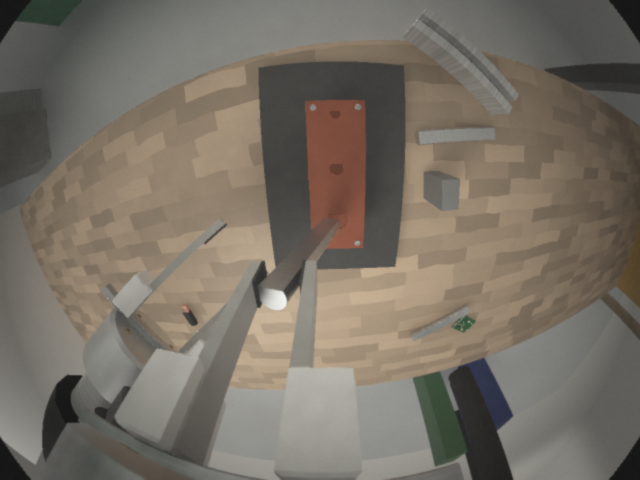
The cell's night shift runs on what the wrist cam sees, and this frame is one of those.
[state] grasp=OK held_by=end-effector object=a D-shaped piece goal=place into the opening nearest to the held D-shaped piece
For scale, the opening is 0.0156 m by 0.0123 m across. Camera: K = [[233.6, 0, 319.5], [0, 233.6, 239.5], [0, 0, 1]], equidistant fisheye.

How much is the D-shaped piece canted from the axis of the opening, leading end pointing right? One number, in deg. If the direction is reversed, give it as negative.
17
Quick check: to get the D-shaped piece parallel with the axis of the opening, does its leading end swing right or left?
Left
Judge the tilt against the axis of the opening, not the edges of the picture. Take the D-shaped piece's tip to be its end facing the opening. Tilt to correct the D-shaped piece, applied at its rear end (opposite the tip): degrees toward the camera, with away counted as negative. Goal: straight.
-2°
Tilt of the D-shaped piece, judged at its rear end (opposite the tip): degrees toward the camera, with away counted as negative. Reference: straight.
2°
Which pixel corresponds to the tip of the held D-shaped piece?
[331, 223]
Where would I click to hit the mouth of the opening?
[337, 219]
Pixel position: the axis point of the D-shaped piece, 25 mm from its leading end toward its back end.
[321, 235]
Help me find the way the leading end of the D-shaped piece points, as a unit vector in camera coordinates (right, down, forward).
[0.32, -0.39, 0.86]
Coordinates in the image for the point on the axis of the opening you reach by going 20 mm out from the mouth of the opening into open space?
[338, 229]
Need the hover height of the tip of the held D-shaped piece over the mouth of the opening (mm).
8.9
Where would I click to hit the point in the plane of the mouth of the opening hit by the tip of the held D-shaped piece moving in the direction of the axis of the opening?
[331, 219]
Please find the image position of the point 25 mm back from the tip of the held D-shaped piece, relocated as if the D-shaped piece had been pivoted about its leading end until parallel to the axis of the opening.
[332, 236]
